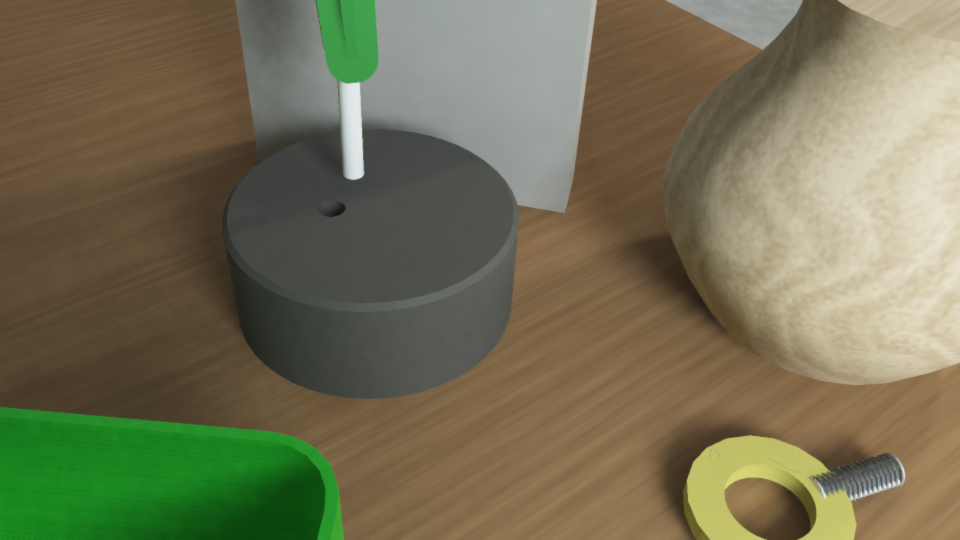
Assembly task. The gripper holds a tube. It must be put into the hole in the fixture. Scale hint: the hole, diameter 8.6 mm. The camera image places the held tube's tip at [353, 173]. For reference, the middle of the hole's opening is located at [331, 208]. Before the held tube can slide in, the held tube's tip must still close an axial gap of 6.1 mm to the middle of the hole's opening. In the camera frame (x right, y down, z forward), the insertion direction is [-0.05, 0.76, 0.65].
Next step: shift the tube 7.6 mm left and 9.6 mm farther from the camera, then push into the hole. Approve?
Not yet. That move goes the wrong way. Shift the tube 7.6 mm left and 9.6 mm closer to the camera. Then guide it straight in.
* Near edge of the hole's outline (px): [332, 216]
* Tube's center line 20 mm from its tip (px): [350, 119]
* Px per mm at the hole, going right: 3.2
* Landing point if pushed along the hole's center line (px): [354, 189]
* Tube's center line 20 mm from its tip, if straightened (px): [350, 119]
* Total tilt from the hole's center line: 0 deg
